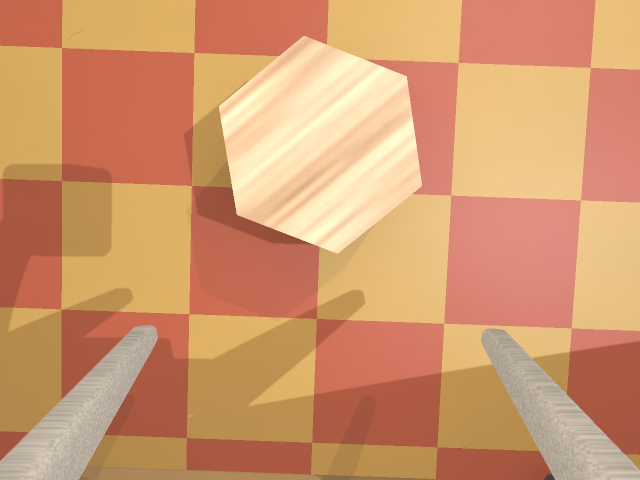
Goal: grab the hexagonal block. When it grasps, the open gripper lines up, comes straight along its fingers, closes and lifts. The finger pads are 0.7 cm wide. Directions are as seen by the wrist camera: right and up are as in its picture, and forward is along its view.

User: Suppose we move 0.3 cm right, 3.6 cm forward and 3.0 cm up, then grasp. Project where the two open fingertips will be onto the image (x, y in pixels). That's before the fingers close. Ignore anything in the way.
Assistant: [205, 232] and [448, 234]

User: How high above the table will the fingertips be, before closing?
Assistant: 1.9 cm

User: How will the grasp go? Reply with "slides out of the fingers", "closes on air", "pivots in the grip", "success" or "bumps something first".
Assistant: slides out of the fingers

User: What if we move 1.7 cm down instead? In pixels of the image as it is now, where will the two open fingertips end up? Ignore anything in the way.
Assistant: [157, 394] and [481, 397]

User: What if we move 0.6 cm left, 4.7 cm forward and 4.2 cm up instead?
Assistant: [193, 203] and [418, 205]

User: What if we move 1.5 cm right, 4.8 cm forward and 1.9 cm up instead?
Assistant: [243, 259] and [468, 261]
